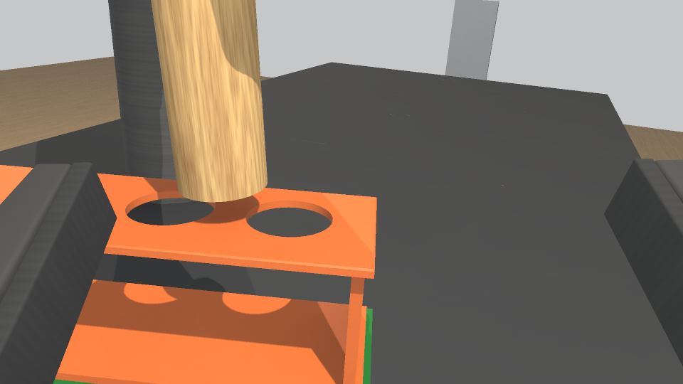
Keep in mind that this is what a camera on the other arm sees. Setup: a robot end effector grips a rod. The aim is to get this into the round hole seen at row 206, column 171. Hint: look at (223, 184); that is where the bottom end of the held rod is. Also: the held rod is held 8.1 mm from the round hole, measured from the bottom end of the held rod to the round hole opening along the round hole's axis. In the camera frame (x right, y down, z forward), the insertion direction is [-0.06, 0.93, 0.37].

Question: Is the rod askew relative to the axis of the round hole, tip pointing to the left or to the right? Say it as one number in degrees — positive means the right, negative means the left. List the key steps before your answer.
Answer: Tip at (223, 184)
30 mm back along its center line: (211, 65)
If it were straight, that would be at (220, 64)
The difference has a component of 9.3 px to the left
At about 4.39 px/mm, that's 9.3 / 4.39 = 2.1 mm
Its back end leans asin(2.1 / 30) = 4° that way, so its tip points to the right
Answer: 4
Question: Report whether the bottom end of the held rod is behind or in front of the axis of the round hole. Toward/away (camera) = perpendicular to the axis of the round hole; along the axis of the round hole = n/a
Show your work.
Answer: Tip at (223, 184), round hole at (171, 206)
Gap along the axis ≈ 8.1 mm
Pushed straight in, it lands at (224, 213)
Its miss has a component of 9.2 px toward the viewer
Scale that way ≈ 1.54 px/mm
Offset = 9.2 / 1.54 = 6.0 mm
Answer: In front
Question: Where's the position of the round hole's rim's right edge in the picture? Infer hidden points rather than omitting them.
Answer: (215, 204)
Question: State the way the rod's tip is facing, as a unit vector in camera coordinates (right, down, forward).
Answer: [0.01, 0.92, 0.39]
